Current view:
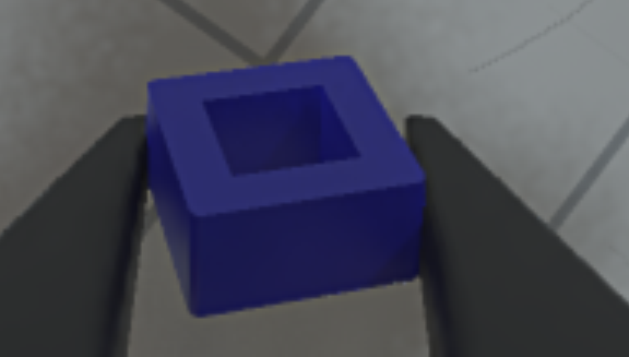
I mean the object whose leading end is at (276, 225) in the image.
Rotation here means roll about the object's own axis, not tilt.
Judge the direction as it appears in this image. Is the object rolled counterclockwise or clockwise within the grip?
Counterclockwise
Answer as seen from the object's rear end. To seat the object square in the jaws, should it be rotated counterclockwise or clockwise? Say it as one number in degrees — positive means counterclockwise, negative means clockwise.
-16
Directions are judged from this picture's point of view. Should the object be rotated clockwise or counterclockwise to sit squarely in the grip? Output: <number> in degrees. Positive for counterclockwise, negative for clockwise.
-16
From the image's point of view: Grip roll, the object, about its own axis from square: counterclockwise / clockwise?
Counterclockwise
